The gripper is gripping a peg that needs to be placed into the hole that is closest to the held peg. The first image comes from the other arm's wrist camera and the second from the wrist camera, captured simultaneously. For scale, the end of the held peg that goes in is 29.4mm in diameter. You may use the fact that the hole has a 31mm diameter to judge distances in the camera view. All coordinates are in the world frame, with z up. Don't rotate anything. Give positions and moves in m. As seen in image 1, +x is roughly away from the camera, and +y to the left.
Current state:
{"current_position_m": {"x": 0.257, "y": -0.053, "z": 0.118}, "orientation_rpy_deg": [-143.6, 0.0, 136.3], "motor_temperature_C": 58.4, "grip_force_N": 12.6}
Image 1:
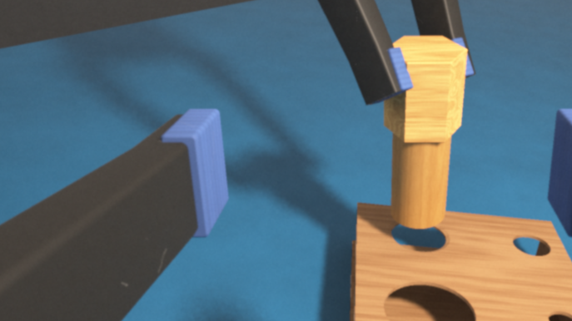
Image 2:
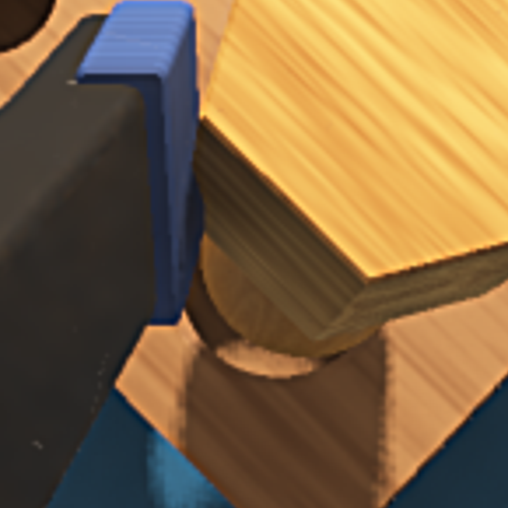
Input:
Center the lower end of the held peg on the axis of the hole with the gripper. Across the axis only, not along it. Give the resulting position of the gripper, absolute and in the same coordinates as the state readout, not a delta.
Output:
{"x": 0.260, "y": -0.056, "z": 0.118}
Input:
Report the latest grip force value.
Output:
12.6 N
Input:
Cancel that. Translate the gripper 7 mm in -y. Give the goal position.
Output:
{"x": 0.257, "y": -0.060, "z": 0.118}
